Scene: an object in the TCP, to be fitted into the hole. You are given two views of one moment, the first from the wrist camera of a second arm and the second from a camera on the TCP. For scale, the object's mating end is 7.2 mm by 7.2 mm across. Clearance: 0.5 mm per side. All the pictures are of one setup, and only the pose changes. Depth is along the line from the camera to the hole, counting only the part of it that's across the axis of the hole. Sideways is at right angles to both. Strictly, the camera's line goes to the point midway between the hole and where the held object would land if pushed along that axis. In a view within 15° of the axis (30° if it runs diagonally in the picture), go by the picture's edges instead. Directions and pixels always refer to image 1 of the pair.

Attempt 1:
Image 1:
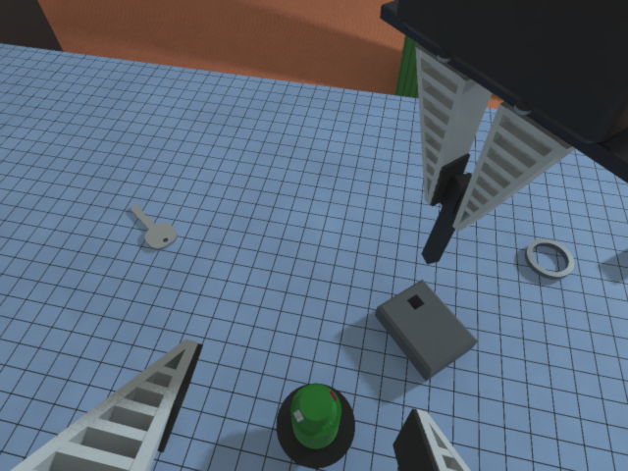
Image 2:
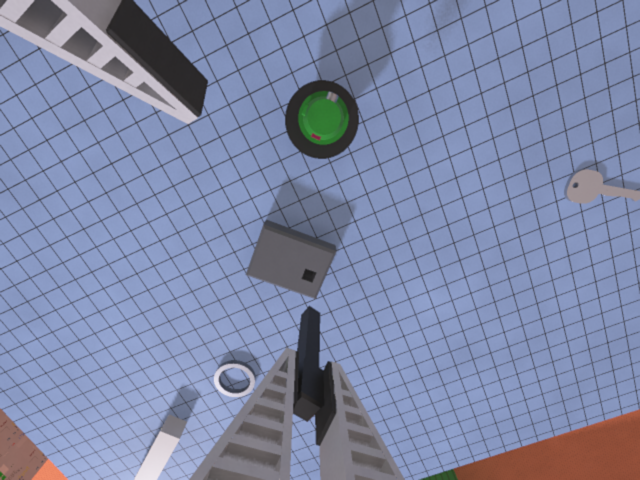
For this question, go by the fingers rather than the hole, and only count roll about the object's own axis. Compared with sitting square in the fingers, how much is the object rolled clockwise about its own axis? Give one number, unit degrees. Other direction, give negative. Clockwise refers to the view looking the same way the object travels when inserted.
15.9

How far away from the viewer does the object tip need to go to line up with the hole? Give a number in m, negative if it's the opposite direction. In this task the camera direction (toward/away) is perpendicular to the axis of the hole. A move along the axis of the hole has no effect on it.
0.0030

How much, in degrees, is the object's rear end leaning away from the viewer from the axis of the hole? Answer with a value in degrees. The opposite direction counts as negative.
2.0
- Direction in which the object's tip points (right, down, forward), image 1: [-0.05, 0.61, 0.79]

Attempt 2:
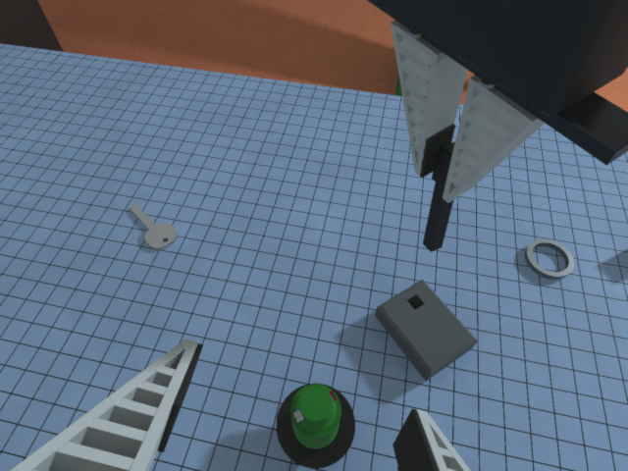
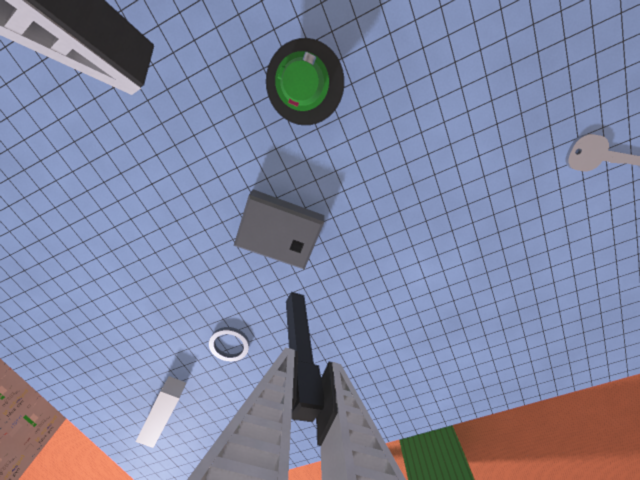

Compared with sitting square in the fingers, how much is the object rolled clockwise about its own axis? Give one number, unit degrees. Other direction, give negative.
4.9

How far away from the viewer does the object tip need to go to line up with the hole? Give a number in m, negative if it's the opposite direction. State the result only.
-0.0003

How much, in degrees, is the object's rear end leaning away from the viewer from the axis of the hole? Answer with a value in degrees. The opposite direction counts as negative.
10.1
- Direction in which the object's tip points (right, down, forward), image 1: [0.02, 0.75, 0.66]

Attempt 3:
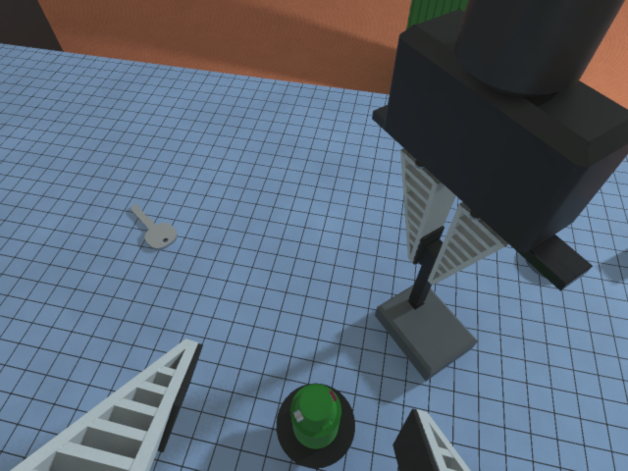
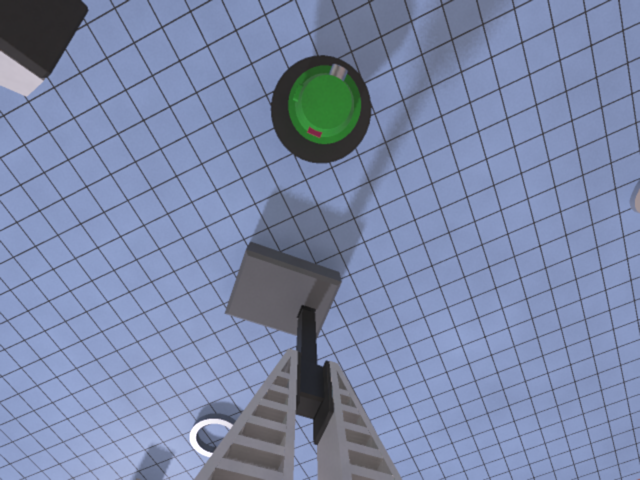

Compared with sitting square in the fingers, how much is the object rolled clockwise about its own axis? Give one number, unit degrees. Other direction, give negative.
0.0

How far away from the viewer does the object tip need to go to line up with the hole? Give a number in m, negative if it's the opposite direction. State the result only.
0.0000

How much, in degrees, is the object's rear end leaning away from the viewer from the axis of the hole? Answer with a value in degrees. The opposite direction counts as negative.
0.0
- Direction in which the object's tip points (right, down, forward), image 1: [0.00, 0.59, 0.80]

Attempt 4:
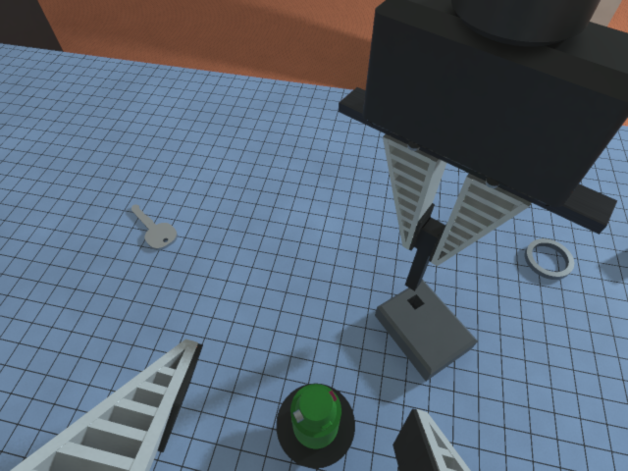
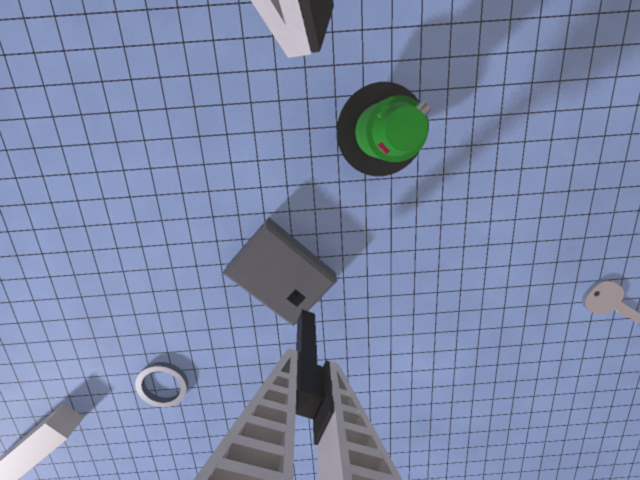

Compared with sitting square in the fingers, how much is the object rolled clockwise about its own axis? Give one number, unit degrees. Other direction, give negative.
0.8

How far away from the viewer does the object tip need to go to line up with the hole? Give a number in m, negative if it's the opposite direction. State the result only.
-0.0008

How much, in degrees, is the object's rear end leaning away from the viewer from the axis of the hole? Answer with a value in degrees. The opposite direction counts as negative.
0.0
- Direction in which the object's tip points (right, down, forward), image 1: [0.00, 0.59, 0.80]

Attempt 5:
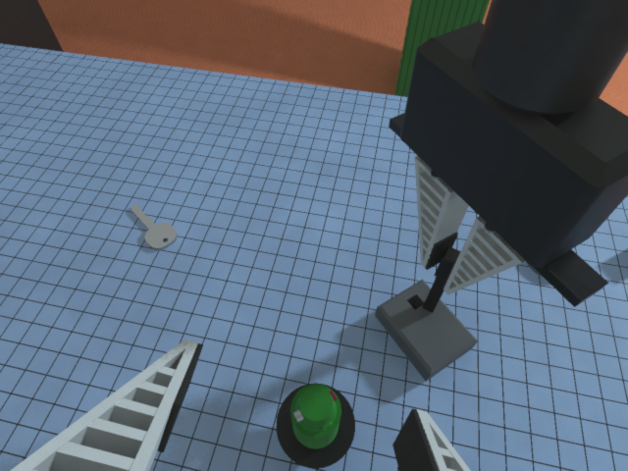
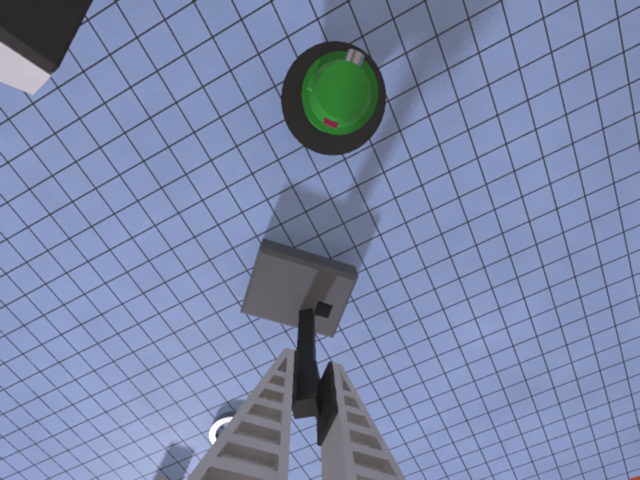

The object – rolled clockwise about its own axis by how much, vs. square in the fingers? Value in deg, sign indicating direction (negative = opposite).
-30.2

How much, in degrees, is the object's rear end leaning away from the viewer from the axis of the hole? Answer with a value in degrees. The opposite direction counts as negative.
0.0
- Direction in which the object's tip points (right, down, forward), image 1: [0.00, 0.59, 0.80]

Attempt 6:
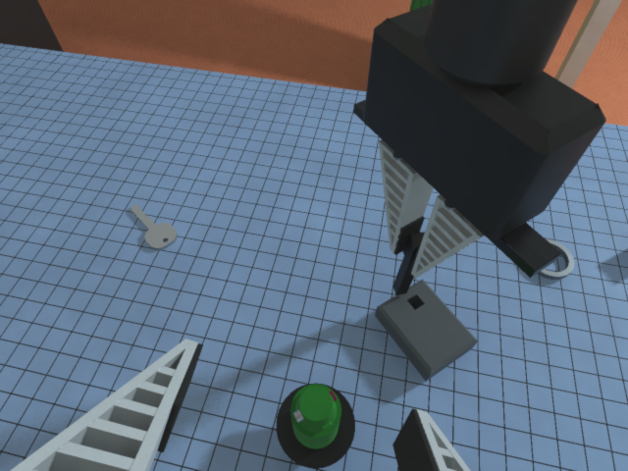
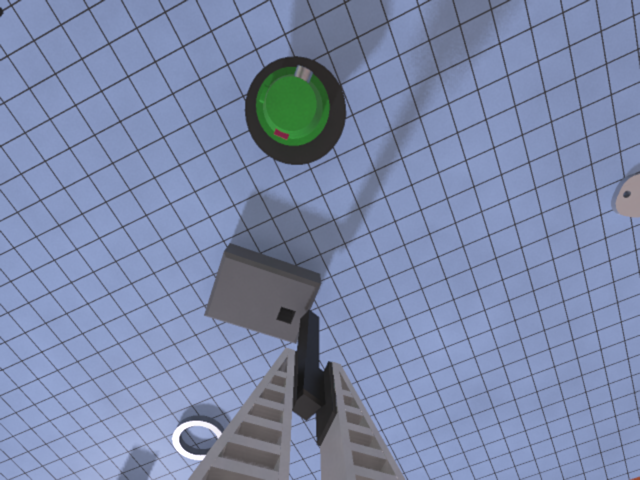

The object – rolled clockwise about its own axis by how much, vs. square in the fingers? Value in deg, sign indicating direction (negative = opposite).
20.8

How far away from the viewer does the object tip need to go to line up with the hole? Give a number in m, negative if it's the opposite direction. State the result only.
-0.0027

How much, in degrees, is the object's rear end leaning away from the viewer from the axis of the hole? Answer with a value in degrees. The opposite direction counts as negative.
-1.2
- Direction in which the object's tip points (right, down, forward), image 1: [-0.02, 0.57, 0.82]
